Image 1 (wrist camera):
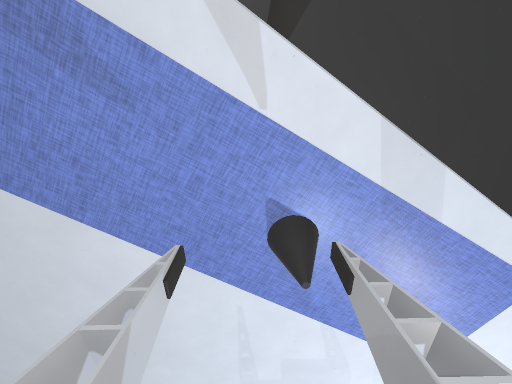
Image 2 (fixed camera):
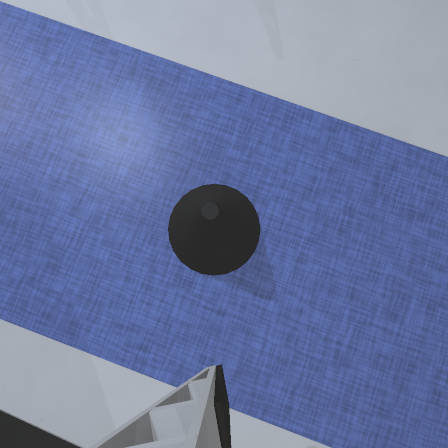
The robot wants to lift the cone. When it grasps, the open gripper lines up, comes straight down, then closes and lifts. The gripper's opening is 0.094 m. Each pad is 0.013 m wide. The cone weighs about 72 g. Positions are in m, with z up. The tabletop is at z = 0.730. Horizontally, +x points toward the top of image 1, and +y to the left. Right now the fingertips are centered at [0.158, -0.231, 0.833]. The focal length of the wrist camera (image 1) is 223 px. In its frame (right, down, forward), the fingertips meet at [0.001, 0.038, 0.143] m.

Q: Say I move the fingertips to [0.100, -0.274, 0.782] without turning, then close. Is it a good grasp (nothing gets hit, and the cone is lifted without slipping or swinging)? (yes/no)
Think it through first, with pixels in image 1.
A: Open fingertips: [252, 267] and [350, 265]
Their height above the table: 0.052 m
Way in: clear.
The fingers overlap it by 0.021 m from their tips.
Width at the pads: 0.021 m
Once gripped, the pads press on it about 20° from head-on.
Weight: about 72 g
Center of mass: [295, 248], 0.003 m horizontally from the middle of where it's gripped
The pads can hold that.
Answer: yes

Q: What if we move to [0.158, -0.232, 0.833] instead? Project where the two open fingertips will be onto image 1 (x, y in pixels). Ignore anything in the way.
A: [185, 253] and [331, 249]

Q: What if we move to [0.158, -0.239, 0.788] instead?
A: [209, 218] and [323, 215]

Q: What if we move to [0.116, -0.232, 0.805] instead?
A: [201, 272] and [314, 270]

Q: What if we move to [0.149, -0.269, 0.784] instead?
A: [246, 225] and [355, 222]
